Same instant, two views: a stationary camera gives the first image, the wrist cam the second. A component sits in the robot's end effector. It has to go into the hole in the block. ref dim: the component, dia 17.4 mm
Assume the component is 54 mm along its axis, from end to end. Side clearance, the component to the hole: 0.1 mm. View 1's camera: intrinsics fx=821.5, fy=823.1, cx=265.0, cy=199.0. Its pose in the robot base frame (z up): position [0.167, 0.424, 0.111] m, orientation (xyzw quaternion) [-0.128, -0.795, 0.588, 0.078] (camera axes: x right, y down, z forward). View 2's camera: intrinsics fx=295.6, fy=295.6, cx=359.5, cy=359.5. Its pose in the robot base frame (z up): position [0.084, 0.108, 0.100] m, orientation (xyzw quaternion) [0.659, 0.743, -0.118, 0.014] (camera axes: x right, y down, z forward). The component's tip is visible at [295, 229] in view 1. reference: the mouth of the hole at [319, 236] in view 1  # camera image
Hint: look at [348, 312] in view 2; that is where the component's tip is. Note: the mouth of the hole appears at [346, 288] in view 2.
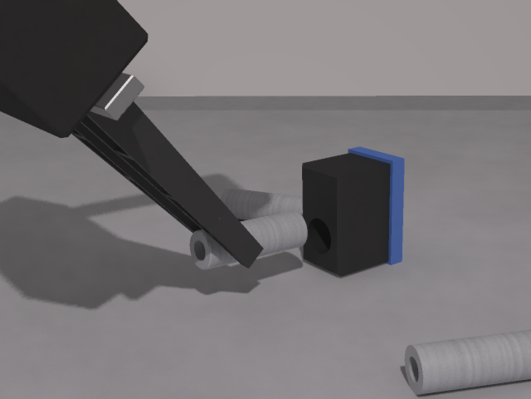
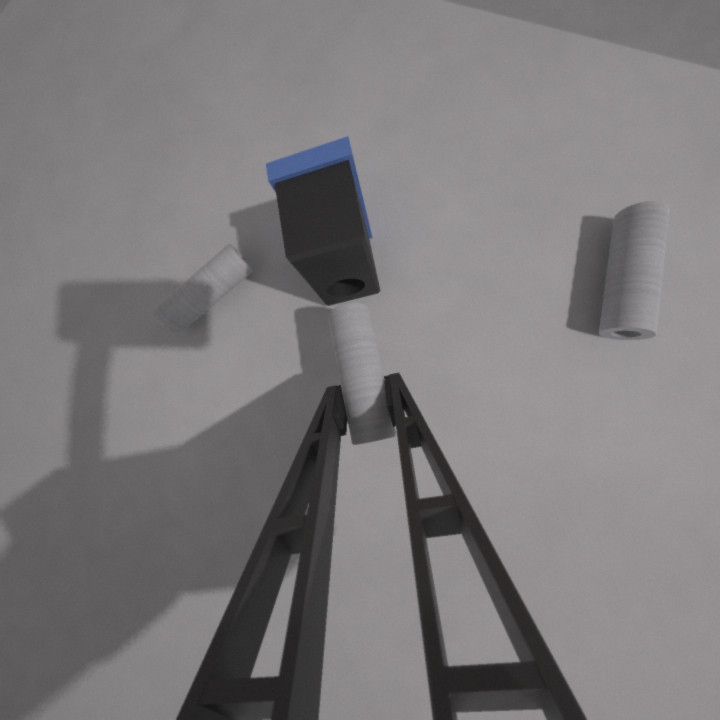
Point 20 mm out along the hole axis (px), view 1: [286, 245]
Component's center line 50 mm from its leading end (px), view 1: [206, 248]
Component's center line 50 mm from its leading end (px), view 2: [372, 430]
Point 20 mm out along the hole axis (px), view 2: [354, 329]
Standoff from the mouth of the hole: 14.2 mm
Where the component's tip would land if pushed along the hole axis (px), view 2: [342, 282]
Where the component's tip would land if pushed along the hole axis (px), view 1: [319, 222]

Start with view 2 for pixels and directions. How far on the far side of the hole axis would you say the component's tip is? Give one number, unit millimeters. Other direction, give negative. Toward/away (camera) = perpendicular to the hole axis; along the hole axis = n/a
-6.7

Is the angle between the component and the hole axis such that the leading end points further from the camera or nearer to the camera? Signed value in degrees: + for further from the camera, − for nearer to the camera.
3

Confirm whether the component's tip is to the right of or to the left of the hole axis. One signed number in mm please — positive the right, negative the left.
-1.2
